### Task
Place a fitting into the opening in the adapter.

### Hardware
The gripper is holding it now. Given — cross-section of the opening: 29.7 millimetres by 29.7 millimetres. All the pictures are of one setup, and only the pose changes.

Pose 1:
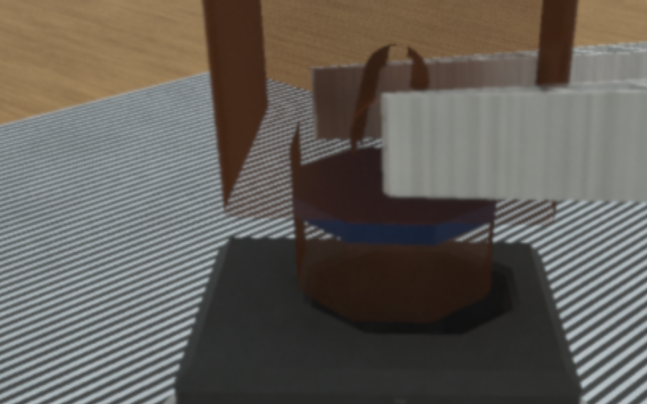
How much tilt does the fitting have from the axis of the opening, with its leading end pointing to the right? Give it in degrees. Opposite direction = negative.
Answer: 0.7
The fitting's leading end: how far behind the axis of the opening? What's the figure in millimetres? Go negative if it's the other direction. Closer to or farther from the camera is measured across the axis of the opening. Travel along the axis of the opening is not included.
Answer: 0.6

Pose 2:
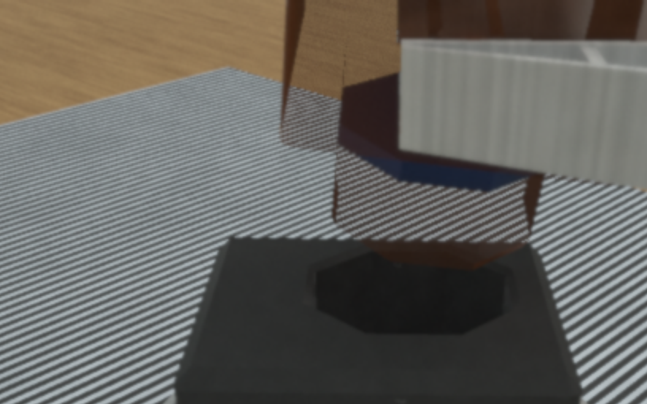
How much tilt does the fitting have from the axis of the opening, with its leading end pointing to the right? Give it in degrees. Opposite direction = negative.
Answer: -6.1
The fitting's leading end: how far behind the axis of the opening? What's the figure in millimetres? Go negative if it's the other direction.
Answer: 0.0

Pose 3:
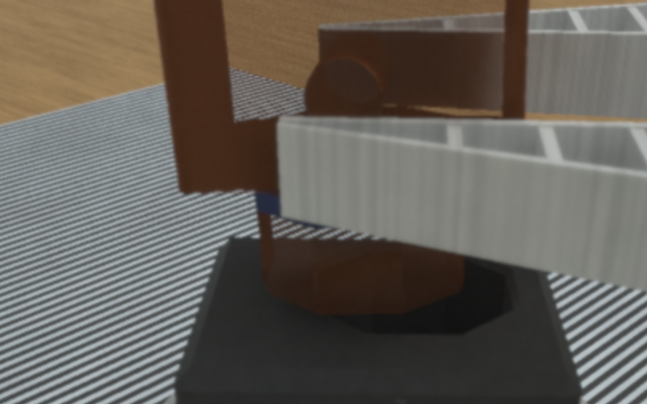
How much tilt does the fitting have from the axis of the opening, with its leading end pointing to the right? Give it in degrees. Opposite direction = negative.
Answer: 2.6
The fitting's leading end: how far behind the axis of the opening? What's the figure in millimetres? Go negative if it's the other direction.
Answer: -4.2

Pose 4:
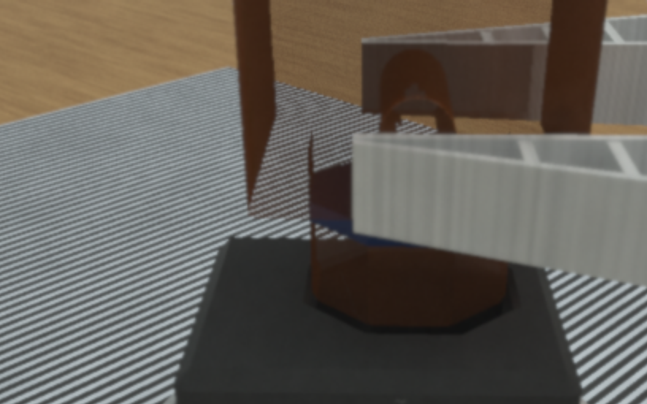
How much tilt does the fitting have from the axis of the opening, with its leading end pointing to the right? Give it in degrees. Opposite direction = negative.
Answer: 0.0
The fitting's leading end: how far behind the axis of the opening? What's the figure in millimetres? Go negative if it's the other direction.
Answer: -0.5

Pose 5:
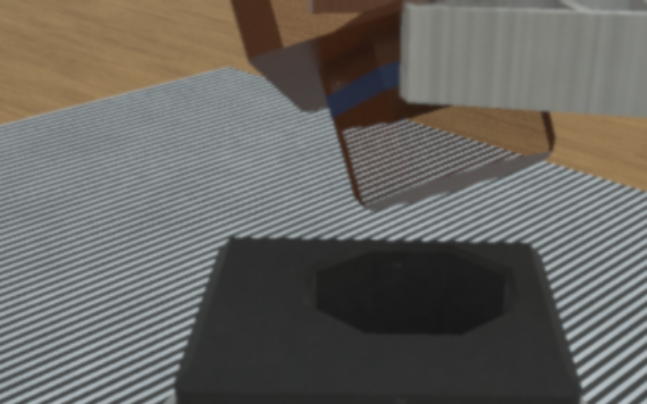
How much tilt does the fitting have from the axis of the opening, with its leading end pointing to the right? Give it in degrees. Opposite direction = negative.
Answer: 17.9
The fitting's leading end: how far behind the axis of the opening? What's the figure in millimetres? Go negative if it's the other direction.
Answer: -1.6

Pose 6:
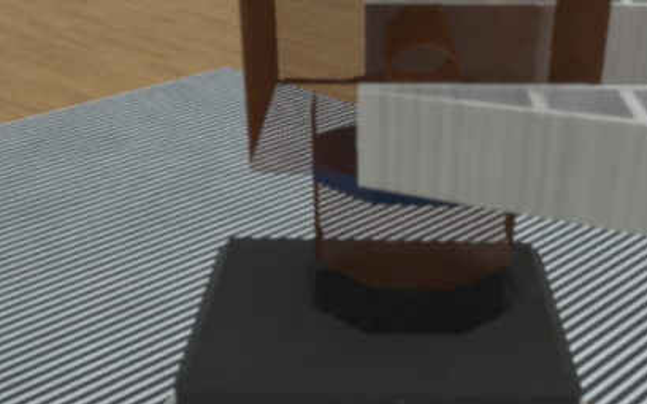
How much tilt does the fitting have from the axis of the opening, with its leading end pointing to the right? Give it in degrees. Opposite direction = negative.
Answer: 0.0
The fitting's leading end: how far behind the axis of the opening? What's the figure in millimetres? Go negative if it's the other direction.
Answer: 0.0

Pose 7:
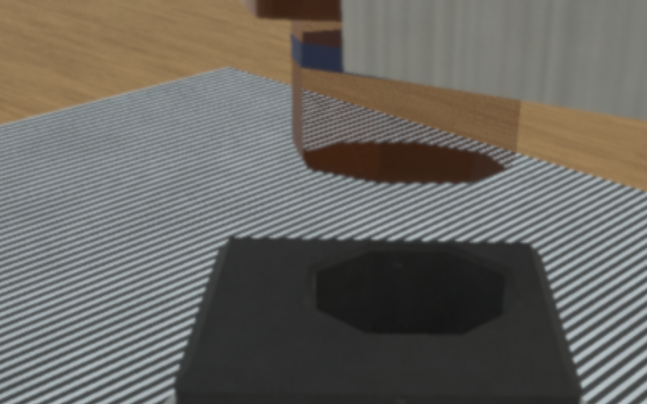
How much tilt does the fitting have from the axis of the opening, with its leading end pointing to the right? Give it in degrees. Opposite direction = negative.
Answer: -1.1
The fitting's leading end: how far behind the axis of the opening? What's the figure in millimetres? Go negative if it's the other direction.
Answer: -5.9

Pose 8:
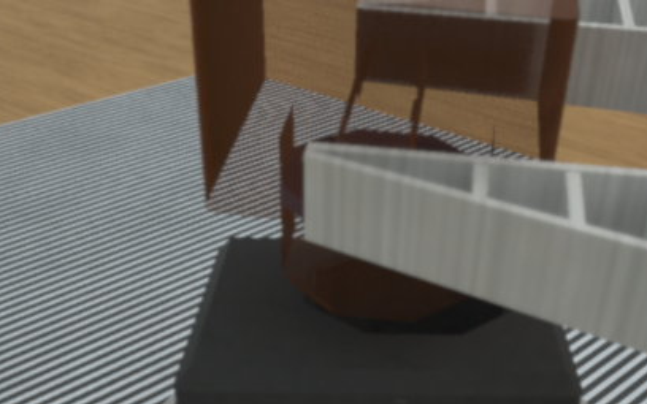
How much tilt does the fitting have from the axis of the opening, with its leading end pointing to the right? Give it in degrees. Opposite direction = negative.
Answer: -2.2
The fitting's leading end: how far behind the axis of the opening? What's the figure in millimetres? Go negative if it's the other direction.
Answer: -0.6
